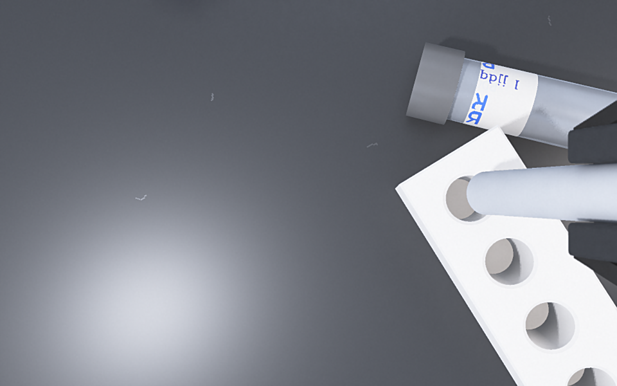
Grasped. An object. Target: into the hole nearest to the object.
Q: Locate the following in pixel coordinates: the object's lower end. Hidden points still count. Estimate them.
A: [484, 193]

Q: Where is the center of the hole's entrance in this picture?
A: [469, 198]

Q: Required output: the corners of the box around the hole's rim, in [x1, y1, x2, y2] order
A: [446, 175, 494, 221]

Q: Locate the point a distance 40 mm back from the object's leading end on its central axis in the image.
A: [599, 193]

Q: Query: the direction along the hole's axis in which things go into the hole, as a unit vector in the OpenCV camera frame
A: [0.13, 0.02, 0.99]

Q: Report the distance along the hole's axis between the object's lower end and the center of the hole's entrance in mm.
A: Hard to tell from nearly end-on: about 0 to 11 mm. A look from the side would settle it.

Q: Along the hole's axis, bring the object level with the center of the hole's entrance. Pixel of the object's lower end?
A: [478, 193]

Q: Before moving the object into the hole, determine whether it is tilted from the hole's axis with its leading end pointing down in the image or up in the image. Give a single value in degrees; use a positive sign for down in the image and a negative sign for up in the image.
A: -1

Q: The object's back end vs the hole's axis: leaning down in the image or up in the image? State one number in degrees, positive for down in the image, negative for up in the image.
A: 1

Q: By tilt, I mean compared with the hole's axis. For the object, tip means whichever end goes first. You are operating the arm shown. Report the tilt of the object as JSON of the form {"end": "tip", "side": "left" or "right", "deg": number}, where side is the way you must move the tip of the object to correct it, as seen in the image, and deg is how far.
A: {"end": "tip", "side": "right", "deg": 22}

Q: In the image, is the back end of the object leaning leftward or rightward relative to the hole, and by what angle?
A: Rightward, 22°

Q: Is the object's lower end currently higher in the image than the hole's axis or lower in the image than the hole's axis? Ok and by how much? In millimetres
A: Higher, 1.4 mm

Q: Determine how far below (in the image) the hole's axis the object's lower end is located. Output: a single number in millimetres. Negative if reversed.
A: -1.4

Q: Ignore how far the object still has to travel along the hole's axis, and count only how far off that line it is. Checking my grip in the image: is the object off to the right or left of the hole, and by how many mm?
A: Right, 2.2 mm

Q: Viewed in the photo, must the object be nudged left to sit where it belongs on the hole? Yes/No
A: Yes

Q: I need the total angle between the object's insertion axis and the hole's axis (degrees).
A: 22°
